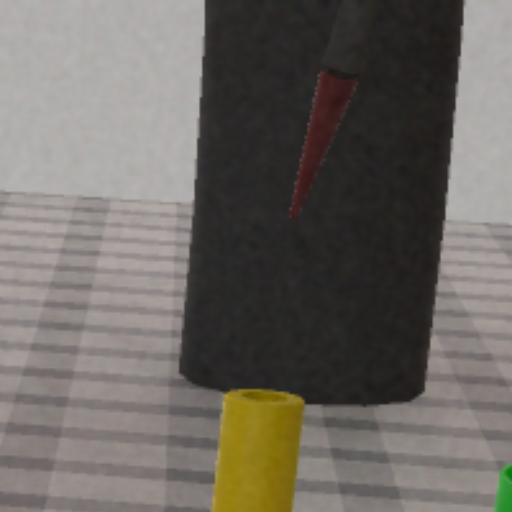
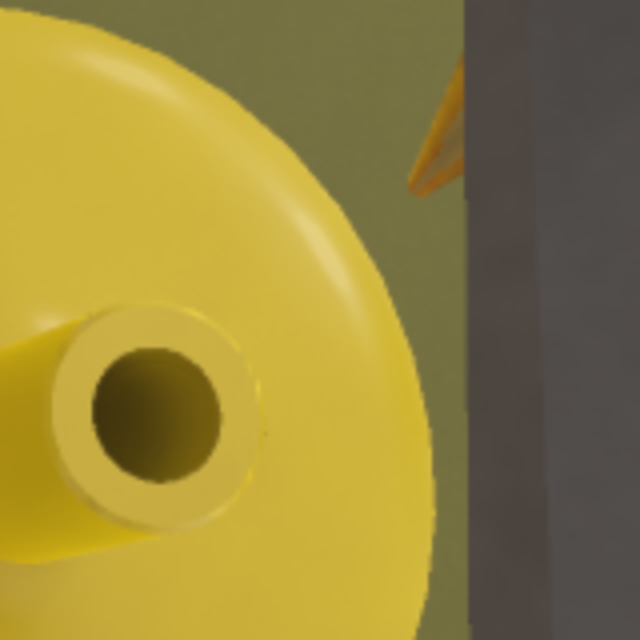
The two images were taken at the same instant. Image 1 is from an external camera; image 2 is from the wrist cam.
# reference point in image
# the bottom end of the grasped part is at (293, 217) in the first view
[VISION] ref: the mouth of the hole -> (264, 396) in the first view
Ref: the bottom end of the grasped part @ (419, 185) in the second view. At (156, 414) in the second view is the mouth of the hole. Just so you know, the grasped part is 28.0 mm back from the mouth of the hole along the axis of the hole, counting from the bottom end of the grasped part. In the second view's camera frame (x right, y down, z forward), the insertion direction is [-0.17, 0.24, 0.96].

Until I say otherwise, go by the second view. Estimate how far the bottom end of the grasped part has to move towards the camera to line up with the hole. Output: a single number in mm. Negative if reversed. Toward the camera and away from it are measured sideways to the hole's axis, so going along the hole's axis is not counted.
+4.9

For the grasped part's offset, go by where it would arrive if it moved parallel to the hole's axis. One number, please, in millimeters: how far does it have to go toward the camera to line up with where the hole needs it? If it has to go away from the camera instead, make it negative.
+4.9 mm

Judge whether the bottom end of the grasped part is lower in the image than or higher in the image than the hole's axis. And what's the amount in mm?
Higher, 6.1 mm

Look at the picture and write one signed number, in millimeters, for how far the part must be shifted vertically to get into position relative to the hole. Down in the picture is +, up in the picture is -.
+6.1 mm

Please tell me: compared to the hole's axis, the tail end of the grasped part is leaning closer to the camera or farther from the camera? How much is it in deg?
Closer, 7 degrees

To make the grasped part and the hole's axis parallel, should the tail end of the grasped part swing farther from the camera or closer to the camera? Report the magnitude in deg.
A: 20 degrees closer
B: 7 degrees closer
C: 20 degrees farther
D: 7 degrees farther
D
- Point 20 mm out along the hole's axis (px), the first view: (279, 264)
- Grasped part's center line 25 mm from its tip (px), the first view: (348, 47)
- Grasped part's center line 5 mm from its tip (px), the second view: (446, 154)
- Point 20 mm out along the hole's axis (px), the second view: (305, 369)
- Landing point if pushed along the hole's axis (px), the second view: (198, 272)
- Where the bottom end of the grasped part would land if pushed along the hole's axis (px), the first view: (271, 406)
